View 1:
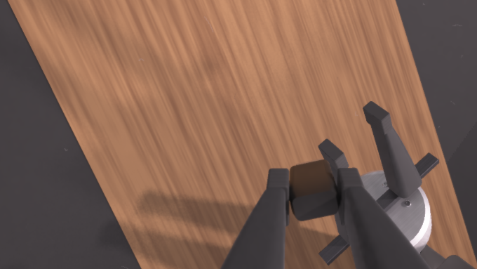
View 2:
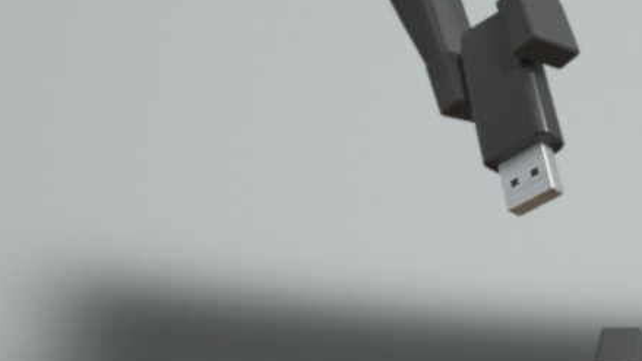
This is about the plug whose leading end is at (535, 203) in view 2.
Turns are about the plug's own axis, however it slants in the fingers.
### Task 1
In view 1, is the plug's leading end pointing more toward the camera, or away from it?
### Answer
Away

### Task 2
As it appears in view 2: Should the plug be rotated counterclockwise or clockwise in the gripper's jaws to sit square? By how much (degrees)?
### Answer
Counterclockwise, 12°

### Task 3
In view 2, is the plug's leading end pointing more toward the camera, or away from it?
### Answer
Toward

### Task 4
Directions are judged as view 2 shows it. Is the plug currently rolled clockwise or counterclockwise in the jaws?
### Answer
Clockwise
